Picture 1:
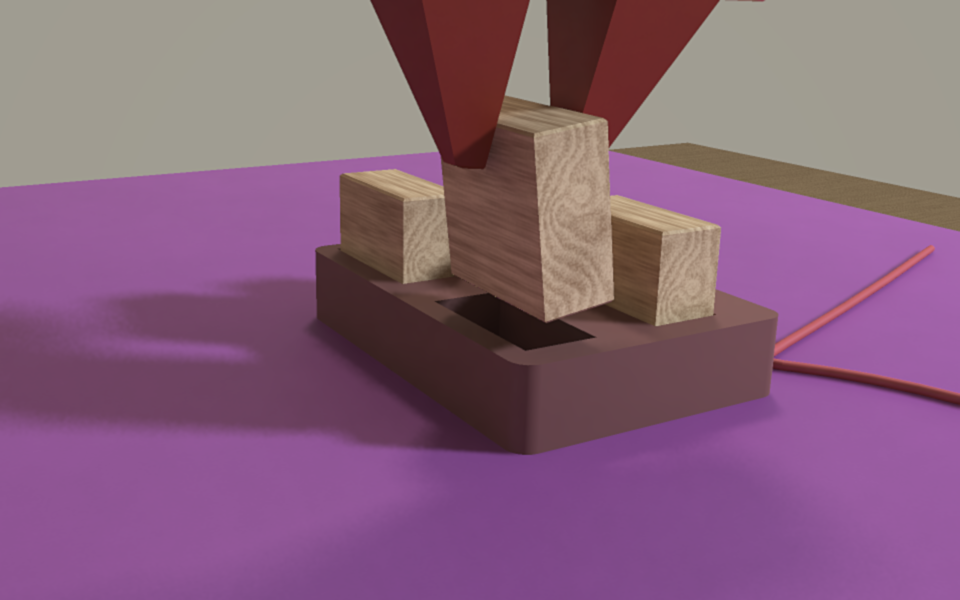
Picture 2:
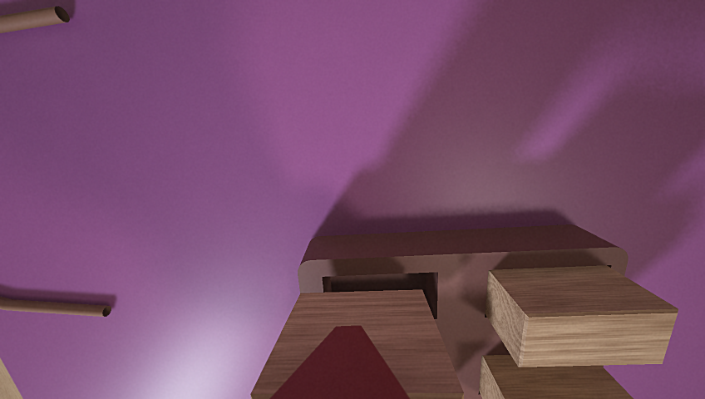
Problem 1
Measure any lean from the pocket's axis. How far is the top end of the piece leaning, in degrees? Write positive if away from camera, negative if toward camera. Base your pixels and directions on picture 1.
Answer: -5°
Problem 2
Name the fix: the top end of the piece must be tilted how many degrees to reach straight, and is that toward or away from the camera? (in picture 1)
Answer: 5 degrees away from the camera
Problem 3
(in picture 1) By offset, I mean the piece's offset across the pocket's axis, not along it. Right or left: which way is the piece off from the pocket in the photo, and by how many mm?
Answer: Right, 3.9 mm
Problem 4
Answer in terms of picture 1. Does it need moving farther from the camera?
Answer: Yes.
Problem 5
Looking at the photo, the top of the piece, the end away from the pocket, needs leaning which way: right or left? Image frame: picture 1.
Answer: right
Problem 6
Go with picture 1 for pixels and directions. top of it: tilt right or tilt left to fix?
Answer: right
